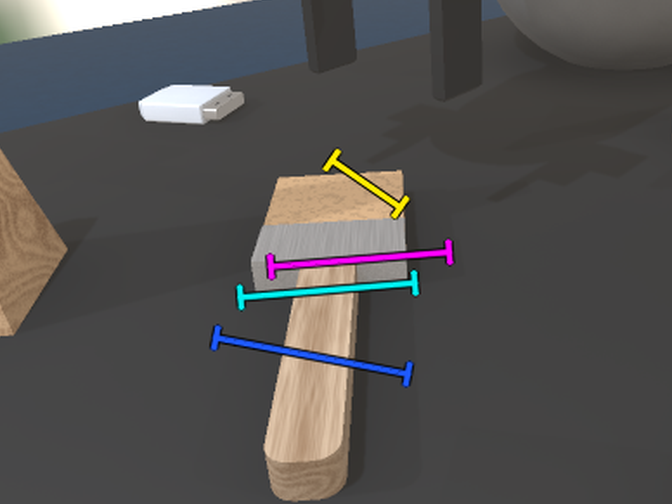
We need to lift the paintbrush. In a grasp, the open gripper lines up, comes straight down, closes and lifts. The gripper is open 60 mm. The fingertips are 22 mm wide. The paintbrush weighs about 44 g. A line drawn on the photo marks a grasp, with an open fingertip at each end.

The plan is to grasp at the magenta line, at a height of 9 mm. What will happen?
A finger hits the paintbrush on the way in.
